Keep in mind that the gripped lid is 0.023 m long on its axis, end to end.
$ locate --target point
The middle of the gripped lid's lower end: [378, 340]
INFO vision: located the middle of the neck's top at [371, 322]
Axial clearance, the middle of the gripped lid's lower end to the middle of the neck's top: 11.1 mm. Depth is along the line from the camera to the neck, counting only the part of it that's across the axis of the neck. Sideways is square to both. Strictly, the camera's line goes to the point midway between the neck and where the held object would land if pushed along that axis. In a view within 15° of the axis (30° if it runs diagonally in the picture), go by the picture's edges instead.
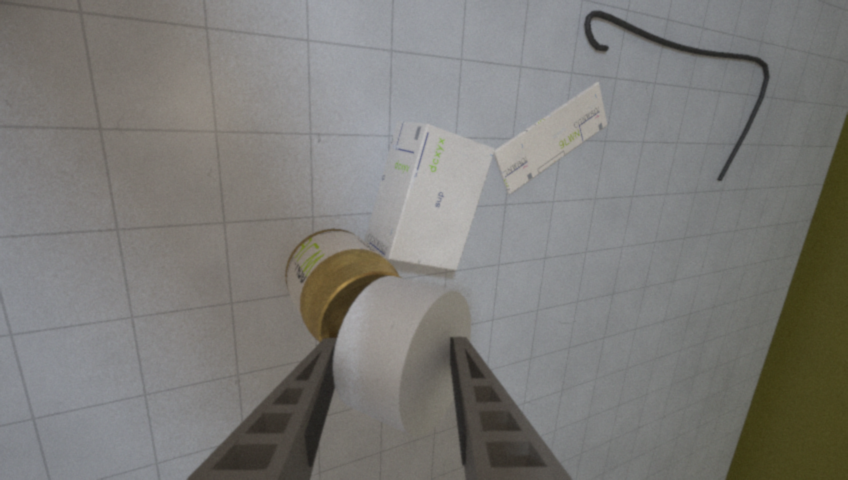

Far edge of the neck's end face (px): [396, 353]
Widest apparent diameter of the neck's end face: 104 px
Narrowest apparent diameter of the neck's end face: 84 px
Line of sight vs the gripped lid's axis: 57.6 degrees
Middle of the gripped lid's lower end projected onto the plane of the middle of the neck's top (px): [366, 325]
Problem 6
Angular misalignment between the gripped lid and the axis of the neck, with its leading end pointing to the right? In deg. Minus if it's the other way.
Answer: -26.9
